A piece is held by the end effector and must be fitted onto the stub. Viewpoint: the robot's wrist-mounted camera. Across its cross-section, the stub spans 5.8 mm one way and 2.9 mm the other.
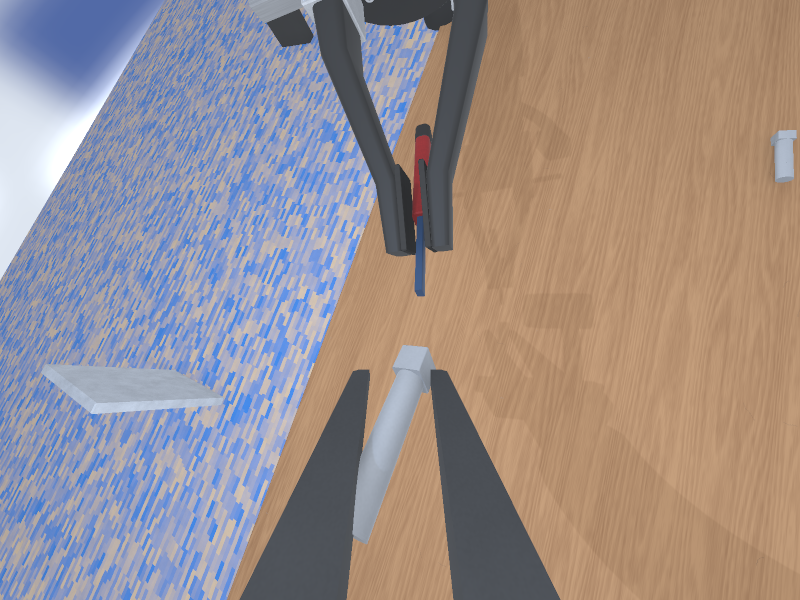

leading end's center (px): x=419, y=357
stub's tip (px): x=419, y=293
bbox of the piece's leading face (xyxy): [402, 344, 436, 370]
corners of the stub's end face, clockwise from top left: x=414, y=290, x=421, y=289, x=425, y=296, x=417, y=296
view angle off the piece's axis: 57 degrees
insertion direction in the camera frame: [0.05, -0.91, 0.42]
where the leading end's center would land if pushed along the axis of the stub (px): x=421, y=297
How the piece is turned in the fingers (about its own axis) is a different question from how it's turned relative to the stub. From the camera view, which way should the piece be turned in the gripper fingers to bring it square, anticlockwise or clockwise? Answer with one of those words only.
clockwise
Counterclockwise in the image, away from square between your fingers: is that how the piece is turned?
Yes
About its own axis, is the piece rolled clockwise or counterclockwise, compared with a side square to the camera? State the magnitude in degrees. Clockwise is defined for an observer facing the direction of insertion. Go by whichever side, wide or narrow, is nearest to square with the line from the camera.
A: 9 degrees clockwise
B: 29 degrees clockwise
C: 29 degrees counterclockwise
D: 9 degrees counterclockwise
C
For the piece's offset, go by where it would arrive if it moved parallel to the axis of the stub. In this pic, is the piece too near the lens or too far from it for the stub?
Too far
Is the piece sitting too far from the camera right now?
Yes
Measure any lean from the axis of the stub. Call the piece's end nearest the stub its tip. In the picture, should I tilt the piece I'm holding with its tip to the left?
Yes
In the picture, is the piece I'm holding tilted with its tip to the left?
No
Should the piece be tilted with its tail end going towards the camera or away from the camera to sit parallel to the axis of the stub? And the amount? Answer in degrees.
away, 21 degrees
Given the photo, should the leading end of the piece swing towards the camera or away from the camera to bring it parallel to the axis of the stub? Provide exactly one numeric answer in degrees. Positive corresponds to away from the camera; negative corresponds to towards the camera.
-21
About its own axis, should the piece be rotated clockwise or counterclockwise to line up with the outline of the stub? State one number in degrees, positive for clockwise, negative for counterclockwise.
7
